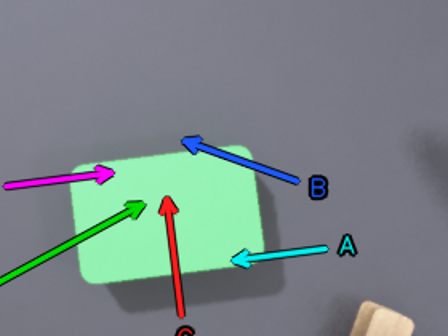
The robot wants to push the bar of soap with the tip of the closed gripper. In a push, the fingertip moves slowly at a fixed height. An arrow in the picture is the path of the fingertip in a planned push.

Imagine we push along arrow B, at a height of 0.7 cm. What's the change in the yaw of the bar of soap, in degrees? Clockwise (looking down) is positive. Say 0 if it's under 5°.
-31
